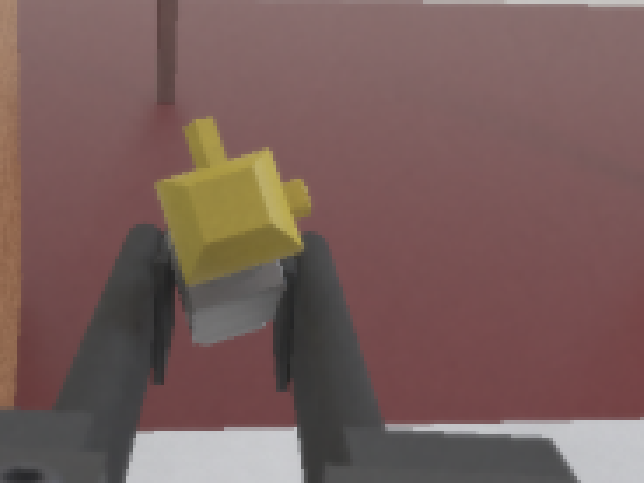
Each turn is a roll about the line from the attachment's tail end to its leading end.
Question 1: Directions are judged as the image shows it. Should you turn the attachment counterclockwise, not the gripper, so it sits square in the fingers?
no
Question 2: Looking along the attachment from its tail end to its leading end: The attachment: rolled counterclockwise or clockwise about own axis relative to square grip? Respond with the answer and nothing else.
counterclockwise
